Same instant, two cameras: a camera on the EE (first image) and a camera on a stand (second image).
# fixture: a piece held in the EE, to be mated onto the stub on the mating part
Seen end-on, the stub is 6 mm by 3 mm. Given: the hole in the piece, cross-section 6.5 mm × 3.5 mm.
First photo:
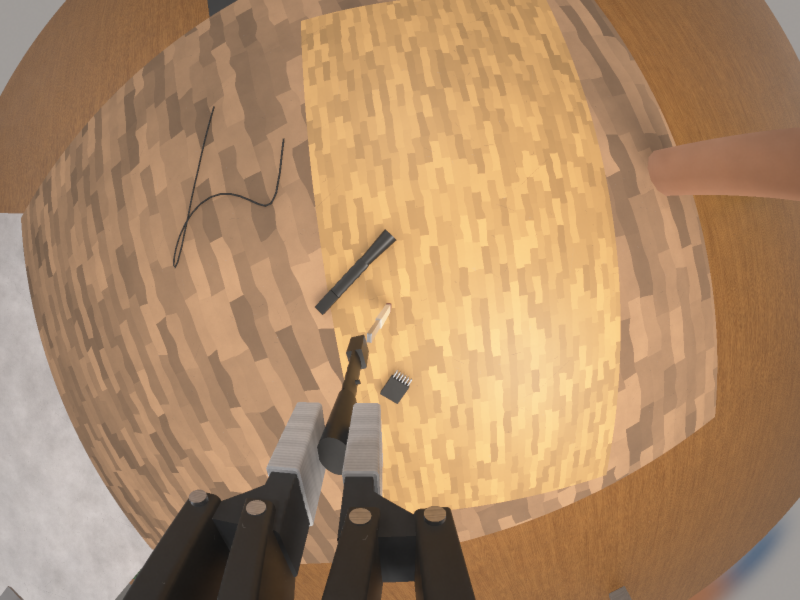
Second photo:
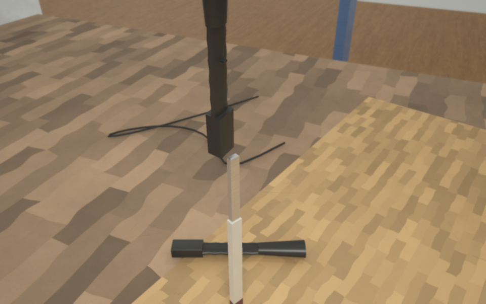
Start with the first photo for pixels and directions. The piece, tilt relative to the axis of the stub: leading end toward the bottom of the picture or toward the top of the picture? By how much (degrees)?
4.7° up
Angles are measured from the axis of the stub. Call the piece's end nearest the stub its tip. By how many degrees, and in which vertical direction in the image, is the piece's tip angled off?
4.7° up
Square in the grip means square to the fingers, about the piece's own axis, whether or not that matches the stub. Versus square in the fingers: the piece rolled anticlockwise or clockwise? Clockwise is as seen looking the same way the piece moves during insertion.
Anticlockwise
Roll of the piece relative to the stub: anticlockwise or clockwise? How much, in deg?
16.3° anticlockwise
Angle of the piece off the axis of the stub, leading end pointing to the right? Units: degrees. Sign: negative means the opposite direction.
-5.8
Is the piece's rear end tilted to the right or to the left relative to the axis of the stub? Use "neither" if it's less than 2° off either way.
Right
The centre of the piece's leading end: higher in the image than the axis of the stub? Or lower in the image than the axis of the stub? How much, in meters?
0.003 m lower
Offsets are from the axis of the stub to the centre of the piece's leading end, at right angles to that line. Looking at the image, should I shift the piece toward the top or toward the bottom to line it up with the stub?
Shift it toward the top of the image.
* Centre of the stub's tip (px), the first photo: (369, 338)
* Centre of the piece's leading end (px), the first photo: (359, 344)
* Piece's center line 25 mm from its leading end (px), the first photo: (356, 360)
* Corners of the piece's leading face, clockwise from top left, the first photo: (350, 337), (364, 334), (369, 351), (355, 354)
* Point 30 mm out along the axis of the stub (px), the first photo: (360, 352)
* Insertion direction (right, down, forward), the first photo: [0.06, -0.13, 0.99]
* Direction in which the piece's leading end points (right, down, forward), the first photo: [-0.04, -0.21, 0.98]
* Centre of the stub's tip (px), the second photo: (233, 155)
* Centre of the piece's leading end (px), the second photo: (221, 149)
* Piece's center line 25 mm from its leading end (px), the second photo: (219, 110)
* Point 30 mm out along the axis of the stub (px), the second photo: (231, 104)
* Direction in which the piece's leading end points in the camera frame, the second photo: [-0.01, 0.75, 0.66]
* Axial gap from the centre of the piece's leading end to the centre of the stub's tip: 0.003 m
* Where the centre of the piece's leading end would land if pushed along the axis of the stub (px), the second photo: (221, 154)
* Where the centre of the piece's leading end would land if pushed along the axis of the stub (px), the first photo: (360, 343)
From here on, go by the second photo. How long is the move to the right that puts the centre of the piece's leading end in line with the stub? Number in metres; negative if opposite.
0.006
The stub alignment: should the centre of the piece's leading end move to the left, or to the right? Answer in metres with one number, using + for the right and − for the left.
0.006
